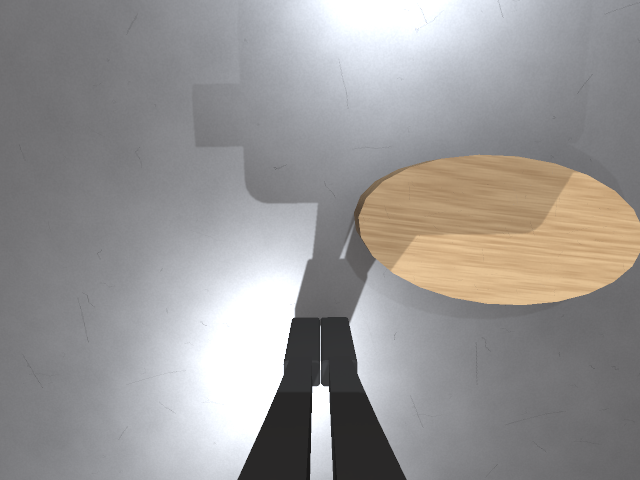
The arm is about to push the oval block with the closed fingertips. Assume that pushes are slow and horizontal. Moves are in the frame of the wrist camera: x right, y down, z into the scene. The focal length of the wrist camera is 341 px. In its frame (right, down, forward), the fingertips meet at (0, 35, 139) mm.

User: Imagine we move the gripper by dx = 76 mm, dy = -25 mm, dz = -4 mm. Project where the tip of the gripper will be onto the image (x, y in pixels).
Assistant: (511, 266)

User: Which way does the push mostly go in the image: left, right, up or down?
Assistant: right

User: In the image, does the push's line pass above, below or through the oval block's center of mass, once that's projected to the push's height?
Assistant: Below it

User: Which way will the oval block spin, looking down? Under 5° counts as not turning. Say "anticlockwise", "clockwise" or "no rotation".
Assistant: anticlockwise

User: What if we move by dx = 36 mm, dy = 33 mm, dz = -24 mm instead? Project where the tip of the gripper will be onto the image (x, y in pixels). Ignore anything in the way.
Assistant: (427, 443)
